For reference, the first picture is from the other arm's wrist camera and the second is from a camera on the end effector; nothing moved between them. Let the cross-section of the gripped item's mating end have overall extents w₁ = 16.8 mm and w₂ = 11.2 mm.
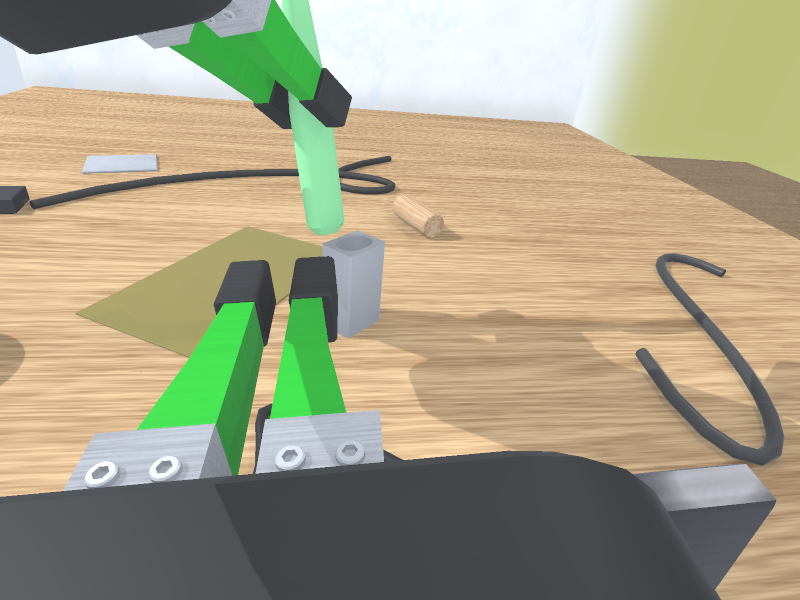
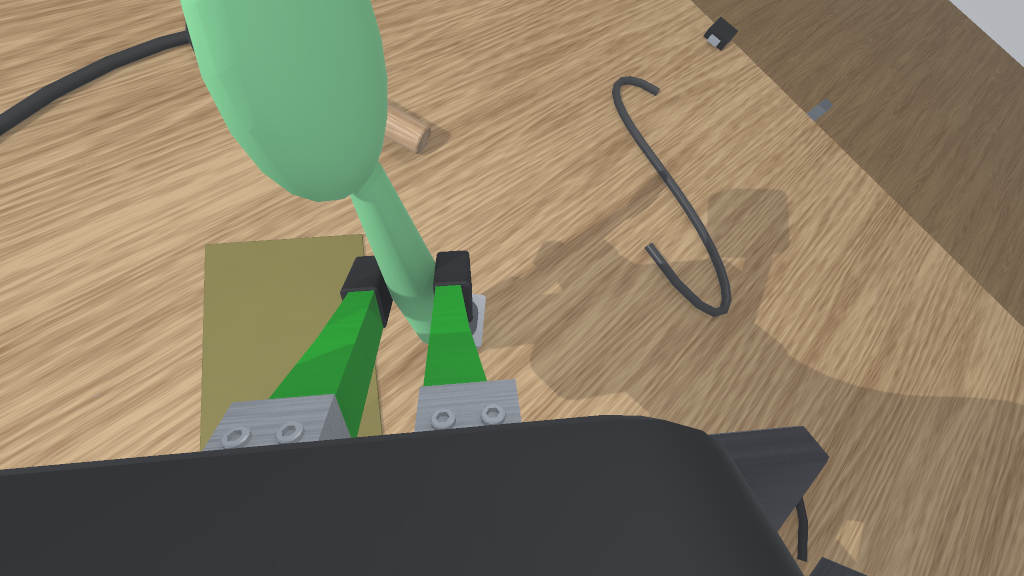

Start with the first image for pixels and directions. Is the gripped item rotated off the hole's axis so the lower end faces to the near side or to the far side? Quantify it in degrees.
Near side, 8 deg
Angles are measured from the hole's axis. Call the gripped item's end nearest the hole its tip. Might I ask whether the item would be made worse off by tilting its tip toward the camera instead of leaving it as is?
Yes
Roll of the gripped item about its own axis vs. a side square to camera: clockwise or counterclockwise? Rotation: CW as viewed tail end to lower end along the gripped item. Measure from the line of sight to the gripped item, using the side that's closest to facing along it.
Counterclockwise
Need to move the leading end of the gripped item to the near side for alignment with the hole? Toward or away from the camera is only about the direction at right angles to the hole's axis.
Yes
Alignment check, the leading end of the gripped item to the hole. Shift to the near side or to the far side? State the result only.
Near side
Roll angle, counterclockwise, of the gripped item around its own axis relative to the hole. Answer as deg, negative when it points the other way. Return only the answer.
-20
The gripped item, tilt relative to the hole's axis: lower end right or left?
Right
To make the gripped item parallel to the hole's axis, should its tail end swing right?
Yes
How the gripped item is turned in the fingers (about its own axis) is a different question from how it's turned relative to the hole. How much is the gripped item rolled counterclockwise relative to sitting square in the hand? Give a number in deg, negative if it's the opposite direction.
-29
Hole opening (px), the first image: (354, 243)
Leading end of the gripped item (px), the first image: (327, 232)
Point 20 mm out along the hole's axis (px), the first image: (356, 199)
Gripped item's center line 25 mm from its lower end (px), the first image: (319, 174)
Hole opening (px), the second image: (463, 318)
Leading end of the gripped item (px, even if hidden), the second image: (437, 327)
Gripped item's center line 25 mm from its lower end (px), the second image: (427, 308)
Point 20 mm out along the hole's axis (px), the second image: (470, 304)
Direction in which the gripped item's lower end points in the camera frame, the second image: [-0.05, 0.36, 0.93]
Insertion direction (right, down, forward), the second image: [-0.25, 0.34, 0.91]
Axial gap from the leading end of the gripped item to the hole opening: 3.3 mm
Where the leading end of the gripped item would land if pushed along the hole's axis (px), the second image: (436, 329)
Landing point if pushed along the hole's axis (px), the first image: (327, 239)
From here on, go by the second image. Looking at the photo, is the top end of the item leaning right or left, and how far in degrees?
Left, 11°
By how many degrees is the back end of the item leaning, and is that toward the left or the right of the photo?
11°, toward the left.
